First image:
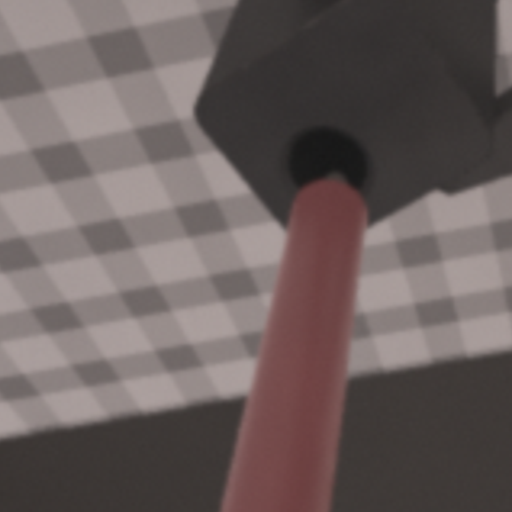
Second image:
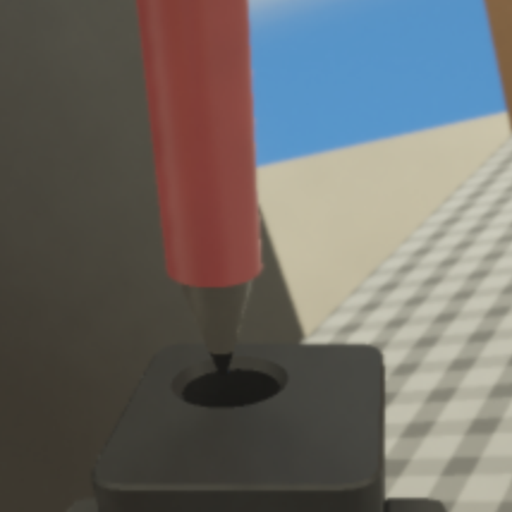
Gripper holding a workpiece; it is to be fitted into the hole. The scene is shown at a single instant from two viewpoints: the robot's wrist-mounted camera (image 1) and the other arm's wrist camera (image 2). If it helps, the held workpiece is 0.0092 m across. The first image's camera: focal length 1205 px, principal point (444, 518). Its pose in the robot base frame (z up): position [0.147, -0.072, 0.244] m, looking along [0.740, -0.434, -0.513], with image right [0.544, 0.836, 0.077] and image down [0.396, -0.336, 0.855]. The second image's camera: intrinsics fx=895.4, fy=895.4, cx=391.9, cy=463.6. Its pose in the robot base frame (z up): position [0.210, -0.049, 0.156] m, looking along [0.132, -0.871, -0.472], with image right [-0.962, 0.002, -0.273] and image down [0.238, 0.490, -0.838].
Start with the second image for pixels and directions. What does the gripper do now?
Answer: Swing the workpiece's rear end 4° away from the camera, pivoting on its leading end. Shift the workpiece 1 mm right and 2 mm away from the camera. Then push it straight in.
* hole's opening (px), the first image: (326, 170)
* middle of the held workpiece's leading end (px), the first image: (337, 172)
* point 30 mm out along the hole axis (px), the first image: (297, 301)
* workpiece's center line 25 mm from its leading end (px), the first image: (320, 268)
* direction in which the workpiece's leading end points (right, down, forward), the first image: [0.01, -0.66, 0.75]
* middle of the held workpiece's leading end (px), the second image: (223, 373)
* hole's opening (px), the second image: (230, 380)
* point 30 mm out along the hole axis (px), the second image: (199, 87)
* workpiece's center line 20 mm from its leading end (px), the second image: (208, 186)
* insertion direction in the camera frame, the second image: [0.00, 0.85, 0.52]
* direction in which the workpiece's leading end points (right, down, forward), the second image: [-0.04, 0.82, 0.57]
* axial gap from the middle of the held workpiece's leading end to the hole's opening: 2 mm
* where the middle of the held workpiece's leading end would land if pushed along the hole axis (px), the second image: (224, 388)
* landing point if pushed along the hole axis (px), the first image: (339, 166)
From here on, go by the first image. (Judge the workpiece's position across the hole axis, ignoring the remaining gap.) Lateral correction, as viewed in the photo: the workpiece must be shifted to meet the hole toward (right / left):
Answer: Left
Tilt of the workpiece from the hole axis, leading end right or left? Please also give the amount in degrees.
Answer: 1° left
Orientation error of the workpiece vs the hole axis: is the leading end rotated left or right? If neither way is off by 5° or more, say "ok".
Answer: ok
